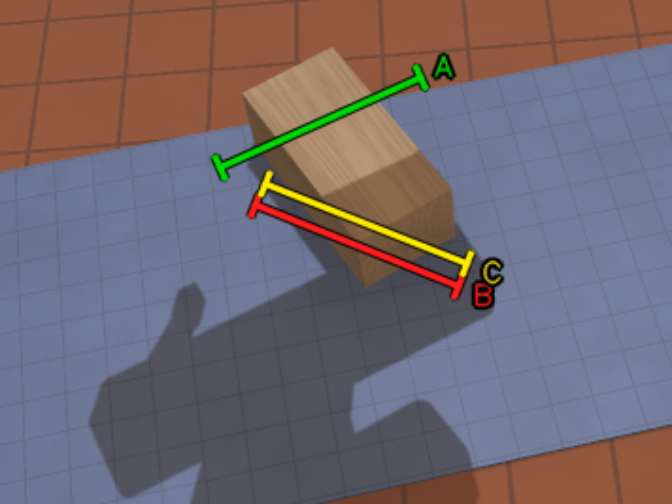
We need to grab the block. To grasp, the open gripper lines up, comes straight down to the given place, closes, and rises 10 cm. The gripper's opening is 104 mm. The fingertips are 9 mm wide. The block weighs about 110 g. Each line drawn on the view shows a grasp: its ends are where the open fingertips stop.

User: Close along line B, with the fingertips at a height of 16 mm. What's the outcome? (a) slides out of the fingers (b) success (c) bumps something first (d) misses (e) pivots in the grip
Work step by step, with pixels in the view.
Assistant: Open fingertips: (255, 204) and (458, 286)
Way in: clear.
The fingers overlap it by 21 mm from their tips.
They meet a corner or a slope.
That's too steep for friction to hold.
Answer: a
